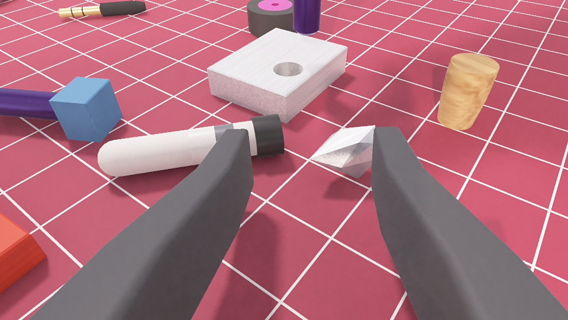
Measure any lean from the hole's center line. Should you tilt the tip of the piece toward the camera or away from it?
toward
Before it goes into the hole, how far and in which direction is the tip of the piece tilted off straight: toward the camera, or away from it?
5° away from the camera
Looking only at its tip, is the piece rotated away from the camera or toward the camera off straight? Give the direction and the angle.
Away from the camera, 5°
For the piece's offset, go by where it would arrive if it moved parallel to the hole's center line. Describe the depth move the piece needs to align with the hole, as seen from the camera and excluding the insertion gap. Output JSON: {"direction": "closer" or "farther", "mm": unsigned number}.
{"direction": "closer", "mm": 8}
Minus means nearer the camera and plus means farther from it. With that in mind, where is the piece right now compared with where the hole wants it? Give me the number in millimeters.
+8 mm
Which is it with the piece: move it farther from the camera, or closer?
Move it closer to the camera, 8 mm.
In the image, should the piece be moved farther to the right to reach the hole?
No
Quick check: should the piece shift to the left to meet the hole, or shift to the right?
It should shift to the left.
